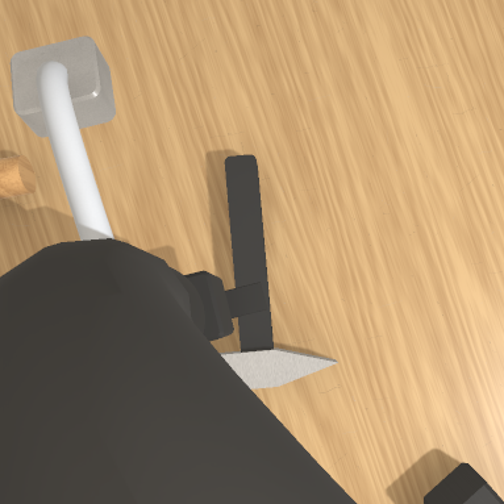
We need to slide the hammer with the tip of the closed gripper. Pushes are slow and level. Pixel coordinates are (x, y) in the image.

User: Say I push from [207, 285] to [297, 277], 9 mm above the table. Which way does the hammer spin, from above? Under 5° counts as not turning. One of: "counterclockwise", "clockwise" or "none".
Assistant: clockwise
